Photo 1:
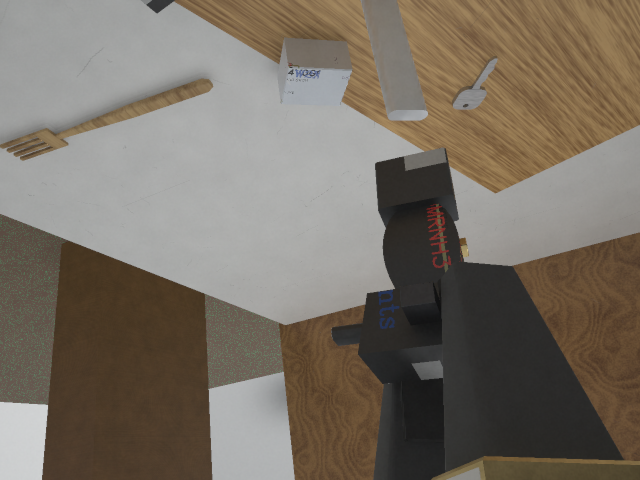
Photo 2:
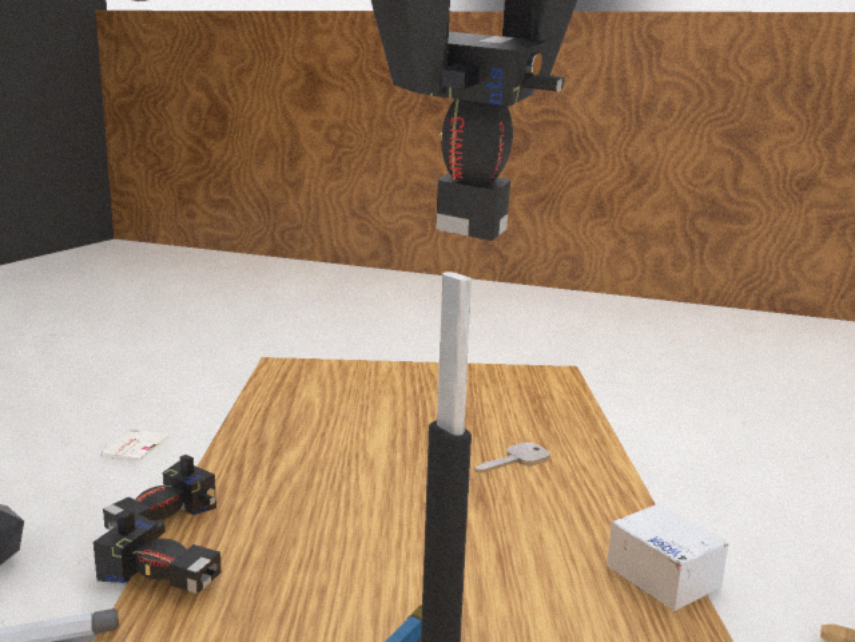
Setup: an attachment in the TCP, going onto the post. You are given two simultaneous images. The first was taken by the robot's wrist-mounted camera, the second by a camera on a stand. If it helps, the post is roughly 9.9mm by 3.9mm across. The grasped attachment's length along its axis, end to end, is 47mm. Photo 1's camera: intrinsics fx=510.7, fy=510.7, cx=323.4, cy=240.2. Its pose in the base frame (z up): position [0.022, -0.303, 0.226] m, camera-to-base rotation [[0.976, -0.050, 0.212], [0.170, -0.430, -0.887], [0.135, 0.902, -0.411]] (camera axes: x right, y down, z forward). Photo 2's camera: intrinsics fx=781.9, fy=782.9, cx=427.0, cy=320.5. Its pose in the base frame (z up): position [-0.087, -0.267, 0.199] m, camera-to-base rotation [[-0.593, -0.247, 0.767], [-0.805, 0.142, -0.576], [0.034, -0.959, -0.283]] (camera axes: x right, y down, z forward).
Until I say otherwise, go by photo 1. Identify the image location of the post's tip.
(407, 115)
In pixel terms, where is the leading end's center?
(413, 168)
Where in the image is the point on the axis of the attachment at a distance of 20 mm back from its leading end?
(422, 240)
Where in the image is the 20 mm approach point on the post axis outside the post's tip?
(426, 188)
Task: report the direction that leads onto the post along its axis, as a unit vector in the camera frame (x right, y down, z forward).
[-0.14, -0.90, 0.41]
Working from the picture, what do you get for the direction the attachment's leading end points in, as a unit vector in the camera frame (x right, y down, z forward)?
[0.00, -0.84, 0.54]
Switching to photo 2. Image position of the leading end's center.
(471, 229)
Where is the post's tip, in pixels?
(456, 276)
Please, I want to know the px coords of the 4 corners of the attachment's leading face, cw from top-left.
(434, 229), (450, 218), (507, 229), (493, 241)
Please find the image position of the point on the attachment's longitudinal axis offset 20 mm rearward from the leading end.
(476, 153)
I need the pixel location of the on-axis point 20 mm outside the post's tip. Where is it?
(460, 199)
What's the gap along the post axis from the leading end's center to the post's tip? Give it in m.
0.0120 m
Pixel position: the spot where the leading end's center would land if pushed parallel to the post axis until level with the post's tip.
(469, 274)
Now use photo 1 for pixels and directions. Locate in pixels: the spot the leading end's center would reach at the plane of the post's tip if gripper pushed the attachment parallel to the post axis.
(403, 126)
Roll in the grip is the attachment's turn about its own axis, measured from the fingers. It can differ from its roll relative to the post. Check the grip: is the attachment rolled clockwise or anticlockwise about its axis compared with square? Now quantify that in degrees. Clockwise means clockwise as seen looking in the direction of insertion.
28.5° anticlockwise
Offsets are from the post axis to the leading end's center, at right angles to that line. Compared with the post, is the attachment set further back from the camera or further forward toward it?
Further back
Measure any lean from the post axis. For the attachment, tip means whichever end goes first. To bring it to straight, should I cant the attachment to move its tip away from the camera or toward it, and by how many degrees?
Tip toward the camera, 9.9°
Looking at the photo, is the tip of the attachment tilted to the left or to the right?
To the right.
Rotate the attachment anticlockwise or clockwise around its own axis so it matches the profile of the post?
Clockwise
